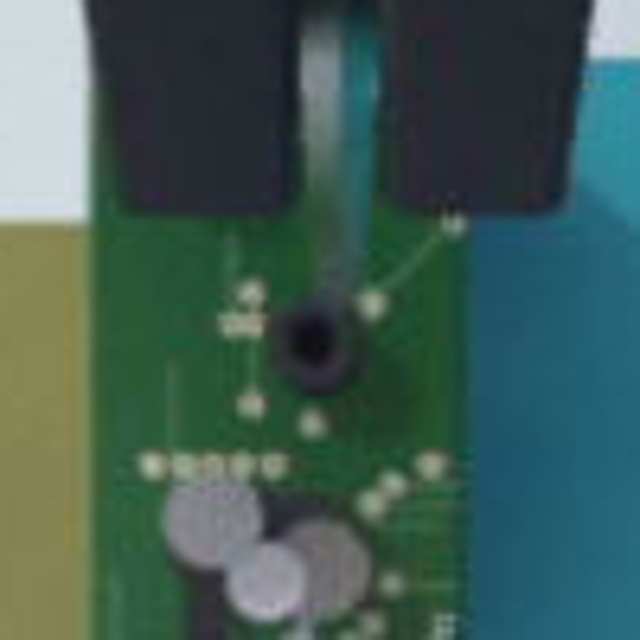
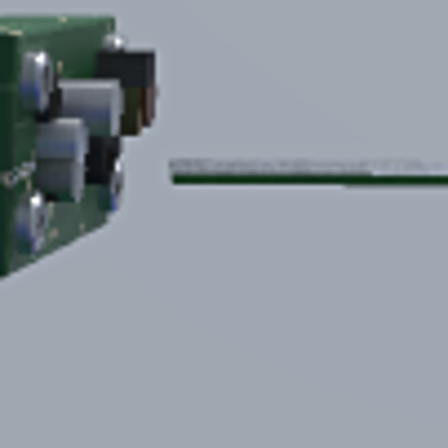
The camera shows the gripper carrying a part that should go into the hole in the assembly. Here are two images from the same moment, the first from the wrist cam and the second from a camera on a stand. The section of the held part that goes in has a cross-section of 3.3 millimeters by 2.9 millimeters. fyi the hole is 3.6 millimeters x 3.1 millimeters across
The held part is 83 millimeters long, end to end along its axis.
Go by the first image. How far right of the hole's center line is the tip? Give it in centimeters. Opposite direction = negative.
0.2
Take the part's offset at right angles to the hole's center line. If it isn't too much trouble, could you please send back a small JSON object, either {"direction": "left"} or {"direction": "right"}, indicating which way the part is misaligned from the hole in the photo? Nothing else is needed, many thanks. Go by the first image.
{"direction": "right"}
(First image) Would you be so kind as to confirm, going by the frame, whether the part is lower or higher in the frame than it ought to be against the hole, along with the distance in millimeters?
Higher, 2 mm
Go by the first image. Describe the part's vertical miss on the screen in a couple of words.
Too far up
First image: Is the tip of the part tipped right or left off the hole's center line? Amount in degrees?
0°
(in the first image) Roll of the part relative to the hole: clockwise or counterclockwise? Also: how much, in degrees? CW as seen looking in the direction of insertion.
Hard to tell from this view: probably between 22° clockwise and 10° counterclockwise. I'd look again from closer, or from another side.
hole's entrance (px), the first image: (312, 341)
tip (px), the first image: (338, 288)
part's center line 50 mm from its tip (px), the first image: (338, 82)
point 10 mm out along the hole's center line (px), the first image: (310, 319)
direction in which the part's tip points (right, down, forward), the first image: [0.00, -0.07, 1.00]
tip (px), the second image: (172, 171)
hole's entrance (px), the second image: (111, 157)
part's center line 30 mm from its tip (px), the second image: (419, 173)
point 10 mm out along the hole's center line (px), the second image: (193, 158)
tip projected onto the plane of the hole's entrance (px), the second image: (114, 170)
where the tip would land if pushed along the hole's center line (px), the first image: (338, 305)
